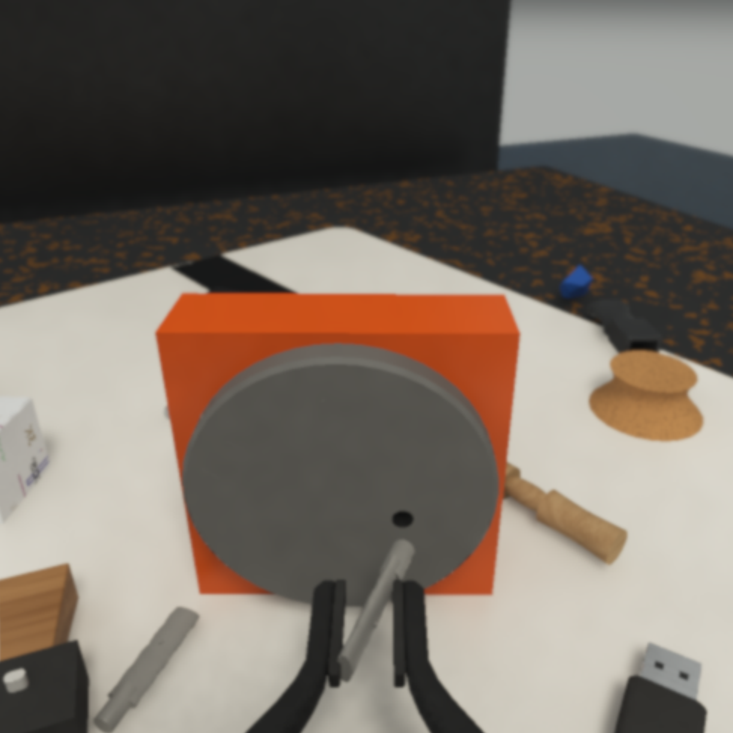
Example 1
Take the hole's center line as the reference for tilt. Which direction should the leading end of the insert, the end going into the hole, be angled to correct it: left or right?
left

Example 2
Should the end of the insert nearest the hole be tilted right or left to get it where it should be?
left

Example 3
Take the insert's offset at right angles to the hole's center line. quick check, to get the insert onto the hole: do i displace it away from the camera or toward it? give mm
away from the camera, 2.3 mm
